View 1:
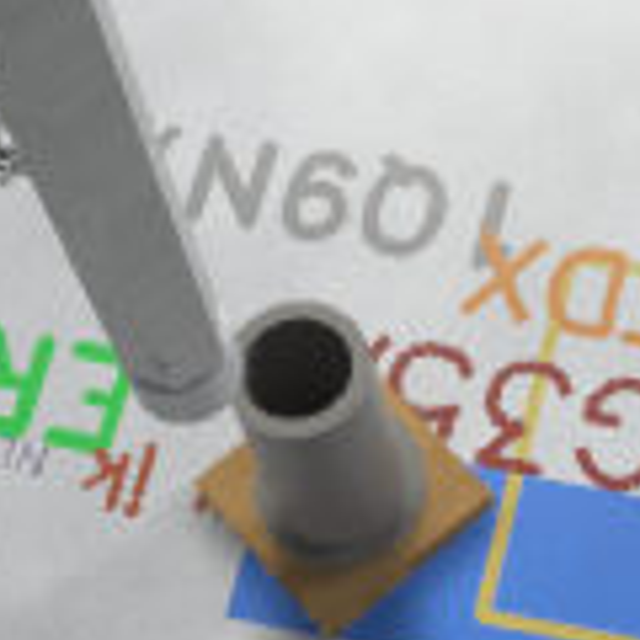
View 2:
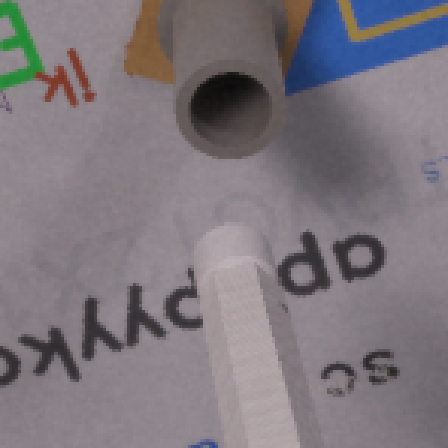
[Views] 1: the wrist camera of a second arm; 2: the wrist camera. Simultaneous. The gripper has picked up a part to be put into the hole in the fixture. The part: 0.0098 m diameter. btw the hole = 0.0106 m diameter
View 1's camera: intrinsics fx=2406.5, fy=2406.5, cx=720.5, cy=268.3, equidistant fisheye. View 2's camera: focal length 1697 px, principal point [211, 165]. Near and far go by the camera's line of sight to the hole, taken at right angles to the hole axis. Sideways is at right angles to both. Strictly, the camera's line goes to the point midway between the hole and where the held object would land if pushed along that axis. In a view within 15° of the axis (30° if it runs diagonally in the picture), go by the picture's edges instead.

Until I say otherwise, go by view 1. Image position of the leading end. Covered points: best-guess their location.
[188, 375]
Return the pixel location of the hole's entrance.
[296, 368]
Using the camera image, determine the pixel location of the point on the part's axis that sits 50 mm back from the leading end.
[72, 104]
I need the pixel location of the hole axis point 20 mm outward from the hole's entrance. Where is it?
[259, 268]
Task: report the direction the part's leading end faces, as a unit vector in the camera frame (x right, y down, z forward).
[-0.04, 0.40, 0.91]
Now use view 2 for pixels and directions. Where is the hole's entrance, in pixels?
[230, 110]
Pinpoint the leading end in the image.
[231, 253]
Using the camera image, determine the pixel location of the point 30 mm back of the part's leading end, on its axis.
[265, 406]
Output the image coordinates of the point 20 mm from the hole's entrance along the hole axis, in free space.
[238, 184]
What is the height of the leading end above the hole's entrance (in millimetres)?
17 mm
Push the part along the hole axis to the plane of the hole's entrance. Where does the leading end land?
[225, 185]
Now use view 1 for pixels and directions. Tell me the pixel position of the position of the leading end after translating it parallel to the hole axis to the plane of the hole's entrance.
[226, 456]
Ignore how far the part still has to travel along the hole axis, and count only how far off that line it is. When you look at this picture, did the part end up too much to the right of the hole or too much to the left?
left
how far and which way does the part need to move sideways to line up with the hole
9 mm right
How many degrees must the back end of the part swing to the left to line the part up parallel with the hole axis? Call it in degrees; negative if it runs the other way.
0.8
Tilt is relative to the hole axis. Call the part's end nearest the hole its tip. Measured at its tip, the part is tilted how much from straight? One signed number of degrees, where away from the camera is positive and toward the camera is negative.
+4.9°
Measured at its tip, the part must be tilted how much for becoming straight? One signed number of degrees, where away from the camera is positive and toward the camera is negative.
-4.9°
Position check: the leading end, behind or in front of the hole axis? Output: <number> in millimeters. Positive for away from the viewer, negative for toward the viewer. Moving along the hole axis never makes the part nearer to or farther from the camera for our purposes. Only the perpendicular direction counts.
-6
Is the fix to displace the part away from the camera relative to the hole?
Yes
